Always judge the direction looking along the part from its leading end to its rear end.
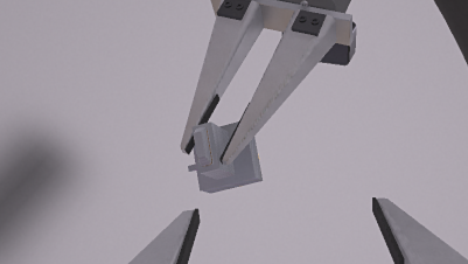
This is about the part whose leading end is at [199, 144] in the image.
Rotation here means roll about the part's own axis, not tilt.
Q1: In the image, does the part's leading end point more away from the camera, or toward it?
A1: Toward

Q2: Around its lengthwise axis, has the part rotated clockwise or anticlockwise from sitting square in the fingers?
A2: Anticlockwise

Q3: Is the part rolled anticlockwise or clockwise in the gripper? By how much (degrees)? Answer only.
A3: Anticlockwise, 28°
